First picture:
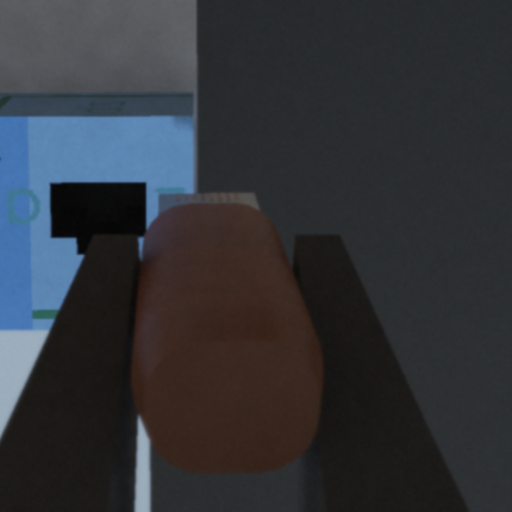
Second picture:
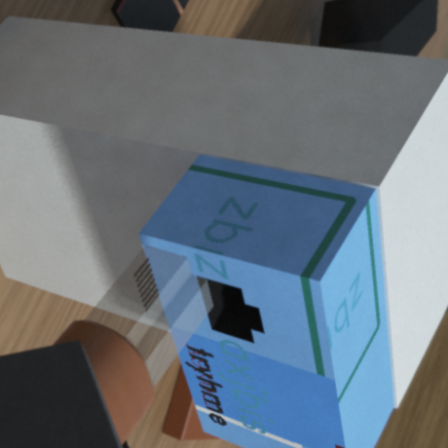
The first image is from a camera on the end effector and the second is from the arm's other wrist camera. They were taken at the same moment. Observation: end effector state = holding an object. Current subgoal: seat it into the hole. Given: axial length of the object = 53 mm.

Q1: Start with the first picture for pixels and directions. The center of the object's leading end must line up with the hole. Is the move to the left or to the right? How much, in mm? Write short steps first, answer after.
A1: Tip at (206, 219), hole at (98, 210)
Gap along the axis ≈ 7.6 mm
Pushed straight in, it lands at (205, 202)
Its miss has a component of 105.2 px to the right
Scale that way ≈ 7.76 px/mm
Offset = 105.2 / 7.76 = 13.6 mm
Answer: Left, 13.6 mm
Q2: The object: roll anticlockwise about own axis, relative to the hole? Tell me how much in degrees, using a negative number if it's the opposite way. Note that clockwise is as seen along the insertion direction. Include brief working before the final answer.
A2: Across its tip, its midline runs from (158, 219) to (253, 218)
Matched to the hole, that would run from (158, 219) to (253, 218)
So it's rolled about 0°
Answer: 0
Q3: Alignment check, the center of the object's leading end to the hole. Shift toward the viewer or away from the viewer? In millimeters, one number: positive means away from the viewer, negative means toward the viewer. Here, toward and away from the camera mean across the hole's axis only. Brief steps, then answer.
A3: The first picture: tip at (206, 219), hole at (98, 210)
The second picture: tip at (175, 280), hole at (225, 310)
Let g be the gap along the axis, d the offset away from the first picture's camera, and s the offset to the right in the first picture
s ≈ 13.6 mm
In the first picture it looks -2.9 mm out along the axis: 0.28 g + 0.95 d - 0.16 s = -2.9
In the second picture it looks 0.4 mm out along the axis: 0.85 g - 0.19 d - 0.49 s = 0.4
Solving: g = 7.6 mm, d = -3.0 mm
Answer: 3.0
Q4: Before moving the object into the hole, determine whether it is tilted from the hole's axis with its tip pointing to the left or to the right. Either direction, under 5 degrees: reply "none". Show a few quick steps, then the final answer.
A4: Tip at (206, 219)
50 mm back along its center line: (229, 388)
If it were straight, that would be at (213, 403)
The difference has a component of 13.9 px to the right
At about 13.07 px/mm, that's 13.9 / 13.07 = 1.1 mm
Its back end leans asin(1.1 / 50) = 1° that way, so its tip points to the left
Answer: none
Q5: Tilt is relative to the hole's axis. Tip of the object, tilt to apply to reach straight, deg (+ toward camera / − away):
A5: 2°
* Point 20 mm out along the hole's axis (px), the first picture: (82, 259)
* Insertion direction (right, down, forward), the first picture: [-0.02, -0.13, 0.99]
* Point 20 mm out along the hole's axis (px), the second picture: (157, 413)
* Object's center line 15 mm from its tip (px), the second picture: (113, 360)
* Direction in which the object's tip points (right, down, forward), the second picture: [0.59, -0.65, 0.49]
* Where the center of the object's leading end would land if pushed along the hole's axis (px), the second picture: (203, 243)
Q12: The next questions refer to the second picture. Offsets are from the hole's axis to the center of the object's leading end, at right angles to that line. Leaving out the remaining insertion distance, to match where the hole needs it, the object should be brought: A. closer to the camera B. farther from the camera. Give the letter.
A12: B
